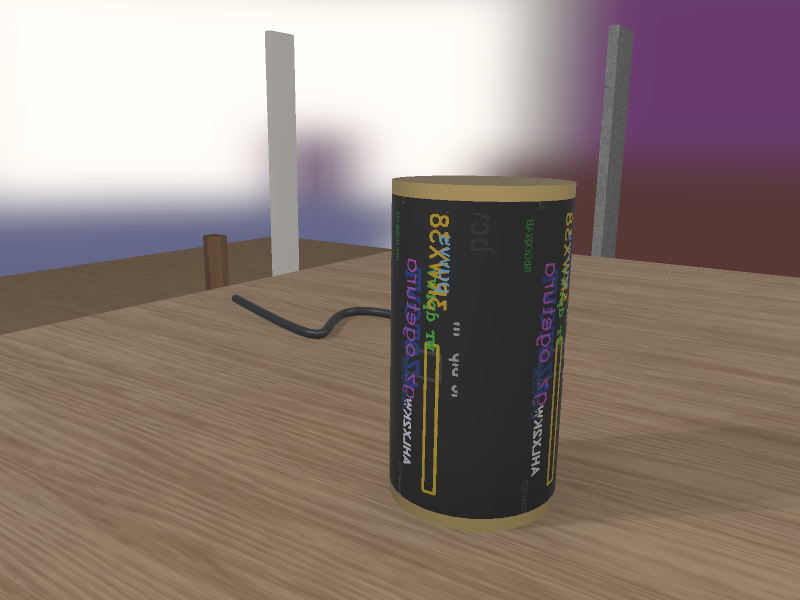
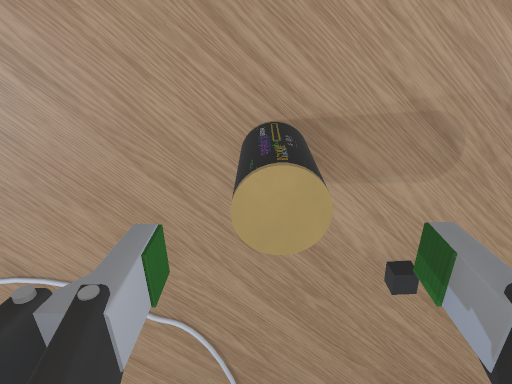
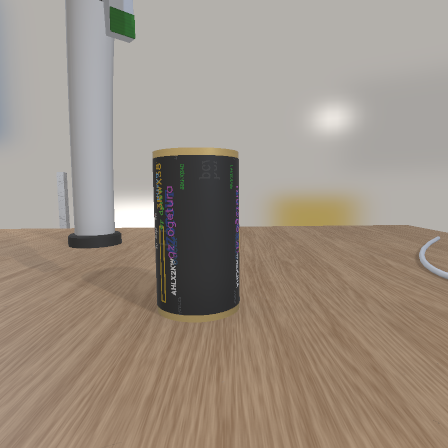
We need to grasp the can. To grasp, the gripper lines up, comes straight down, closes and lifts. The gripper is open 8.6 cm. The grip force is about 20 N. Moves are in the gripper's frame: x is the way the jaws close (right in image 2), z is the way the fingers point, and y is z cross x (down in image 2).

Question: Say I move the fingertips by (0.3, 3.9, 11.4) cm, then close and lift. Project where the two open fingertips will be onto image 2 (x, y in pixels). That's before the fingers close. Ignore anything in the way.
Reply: (220, 200) and (340, 199)

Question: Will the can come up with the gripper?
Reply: Yes.

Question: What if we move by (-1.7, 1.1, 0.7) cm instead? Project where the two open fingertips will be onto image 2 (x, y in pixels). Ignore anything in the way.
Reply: (131, 263) and (358, 262)

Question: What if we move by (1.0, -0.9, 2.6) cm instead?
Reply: (204, 192) and (417, 190)

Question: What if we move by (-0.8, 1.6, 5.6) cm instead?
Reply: (183, 212) and (347, 211)

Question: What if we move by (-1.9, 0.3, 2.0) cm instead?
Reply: (133, 226) and (345, 225)

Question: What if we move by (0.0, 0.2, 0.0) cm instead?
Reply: (167, 254) and (416, 252)

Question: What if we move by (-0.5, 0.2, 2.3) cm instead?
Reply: (170, 221) and (379, 219)

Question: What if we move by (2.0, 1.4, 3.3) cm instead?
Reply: (233, 232) and (423, 231)
